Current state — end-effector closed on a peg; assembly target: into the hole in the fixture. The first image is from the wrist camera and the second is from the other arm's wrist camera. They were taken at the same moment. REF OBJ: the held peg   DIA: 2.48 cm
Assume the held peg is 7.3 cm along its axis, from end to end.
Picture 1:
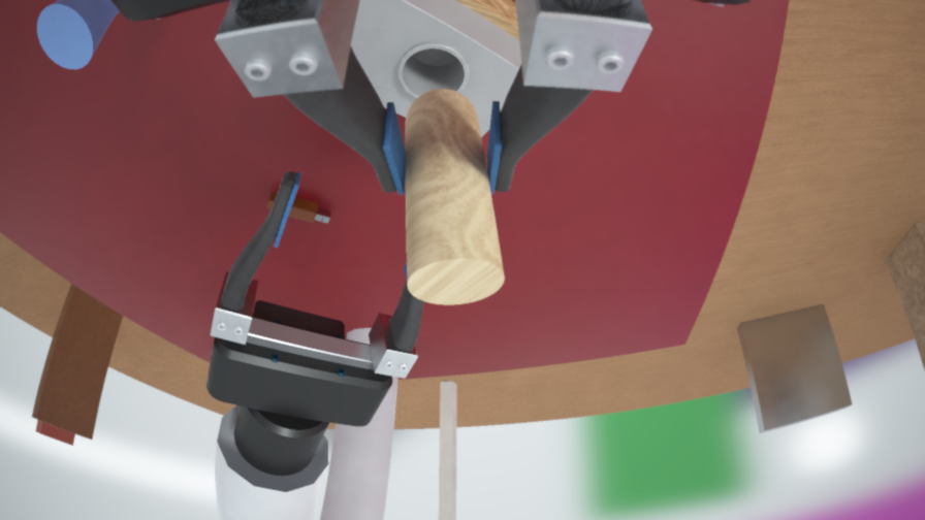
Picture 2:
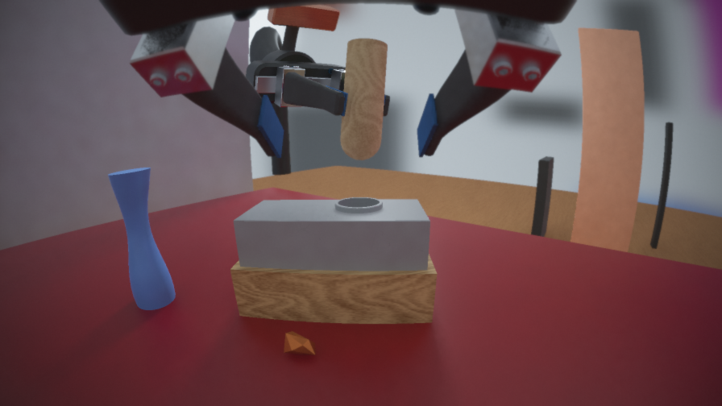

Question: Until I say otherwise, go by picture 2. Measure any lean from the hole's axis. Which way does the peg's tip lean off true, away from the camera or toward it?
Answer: Toward

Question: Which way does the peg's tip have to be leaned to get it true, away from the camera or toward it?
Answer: Away

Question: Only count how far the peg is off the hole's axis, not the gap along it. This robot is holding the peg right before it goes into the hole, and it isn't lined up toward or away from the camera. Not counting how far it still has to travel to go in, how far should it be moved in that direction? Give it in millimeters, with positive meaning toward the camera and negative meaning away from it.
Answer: +5.8 mm

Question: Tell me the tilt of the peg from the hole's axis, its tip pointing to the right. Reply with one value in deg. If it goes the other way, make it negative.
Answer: -5

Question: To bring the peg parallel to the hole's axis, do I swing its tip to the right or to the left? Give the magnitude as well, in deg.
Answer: Right, 5°

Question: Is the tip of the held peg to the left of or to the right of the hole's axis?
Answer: Right

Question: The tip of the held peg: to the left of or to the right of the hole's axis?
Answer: Right
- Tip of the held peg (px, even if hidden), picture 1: (439, 102)
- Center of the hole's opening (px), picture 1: (433, 74)
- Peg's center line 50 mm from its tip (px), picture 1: (449, 213)
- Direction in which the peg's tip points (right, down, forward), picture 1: [-0.09, -0.85, 0.51]
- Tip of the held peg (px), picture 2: (359, 159)
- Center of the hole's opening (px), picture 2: (358, 202)
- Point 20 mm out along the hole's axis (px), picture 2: (358, 169)
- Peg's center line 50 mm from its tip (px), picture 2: (365, 79)
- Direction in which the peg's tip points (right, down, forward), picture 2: [-0.07, 0.98, 0.20]
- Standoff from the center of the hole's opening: 25.3 mm
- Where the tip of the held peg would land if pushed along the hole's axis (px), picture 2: (360, 200)
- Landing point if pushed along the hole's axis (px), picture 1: (442, 65)
